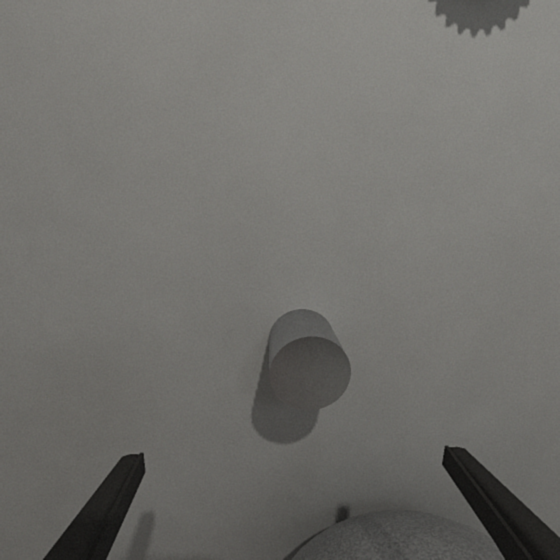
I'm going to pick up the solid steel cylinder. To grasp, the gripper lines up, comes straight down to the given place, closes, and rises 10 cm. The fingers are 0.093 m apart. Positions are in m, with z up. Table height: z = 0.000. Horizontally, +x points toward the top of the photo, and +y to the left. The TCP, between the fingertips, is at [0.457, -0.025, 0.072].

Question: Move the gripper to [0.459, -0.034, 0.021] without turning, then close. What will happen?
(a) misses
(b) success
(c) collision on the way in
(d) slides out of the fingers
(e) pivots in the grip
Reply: b
